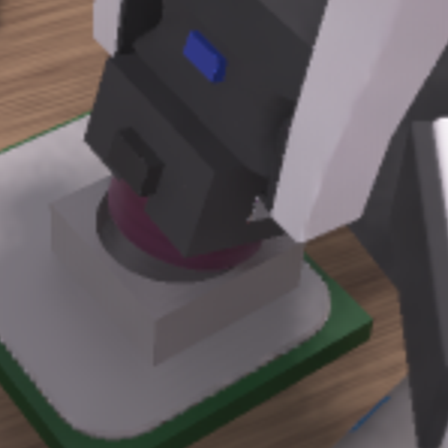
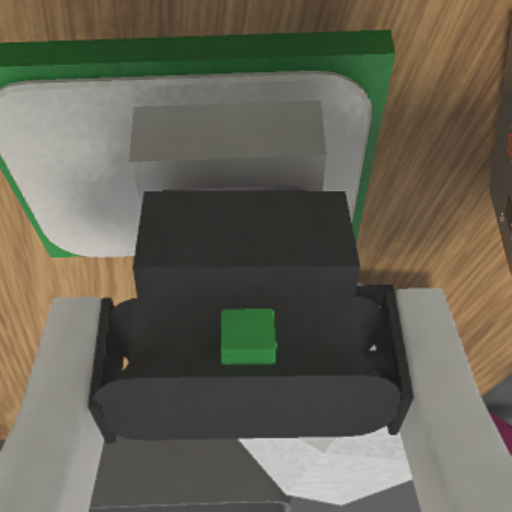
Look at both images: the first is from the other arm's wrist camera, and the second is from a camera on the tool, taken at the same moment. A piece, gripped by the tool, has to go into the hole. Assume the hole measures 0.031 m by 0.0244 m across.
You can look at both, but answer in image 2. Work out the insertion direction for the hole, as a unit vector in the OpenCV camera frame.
[-0.03, -0.86, 0.50]
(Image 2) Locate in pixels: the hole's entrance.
x=233, y=214
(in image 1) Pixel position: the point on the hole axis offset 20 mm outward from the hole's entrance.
x=181, y=144
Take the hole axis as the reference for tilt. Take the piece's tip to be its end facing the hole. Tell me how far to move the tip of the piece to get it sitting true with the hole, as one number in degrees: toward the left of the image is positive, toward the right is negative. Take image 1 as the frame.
-12°
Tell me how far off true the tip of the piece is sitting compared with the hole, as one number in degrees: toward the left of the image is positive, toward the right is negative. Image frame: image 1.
12°
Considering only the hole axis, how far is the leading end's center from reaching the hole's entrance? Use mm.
2.4 mm
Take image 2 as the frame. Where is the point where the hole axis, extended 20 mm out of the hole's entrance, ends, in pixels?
x=234, y=304
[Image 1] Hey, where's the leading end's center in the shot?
x=184, y=219
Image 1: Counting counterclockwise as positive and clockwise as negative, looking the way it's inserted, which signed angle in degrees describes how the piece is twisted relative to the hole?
-3°
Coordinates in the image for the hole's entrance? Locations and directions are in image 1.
x=177, y=221
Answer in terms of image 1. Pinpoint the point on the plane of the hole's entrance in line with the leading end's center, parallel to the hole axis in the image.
x=183, y=228
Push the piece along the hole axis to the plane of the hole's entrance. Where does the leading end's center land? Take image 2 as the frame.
x=243, y=214
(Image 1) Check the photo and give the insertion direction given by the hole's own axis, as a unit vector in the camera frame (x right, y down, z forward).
[-0.05, 0.77, 0.64]
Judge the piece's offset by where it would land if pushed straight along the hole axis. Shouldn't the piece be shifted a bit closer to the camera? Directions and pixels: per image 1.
No
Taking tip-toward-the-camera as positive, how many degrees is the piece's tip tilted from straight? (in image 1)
10 degrees
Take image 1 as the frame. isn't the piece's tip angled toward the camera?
yes
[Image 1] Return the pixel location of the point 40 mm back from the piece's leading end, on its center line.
x=245, y=40
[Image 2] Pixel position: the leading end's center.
x=243, y=224
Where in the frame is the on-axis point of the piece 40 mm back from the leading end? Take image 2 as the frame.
x=247, y=394
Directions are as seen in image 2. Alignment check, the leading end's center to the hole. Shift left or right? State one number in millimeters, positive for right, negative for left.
-2.1
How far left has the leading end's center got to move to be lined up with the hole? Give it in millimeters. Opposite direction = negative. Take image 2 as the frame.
2.1
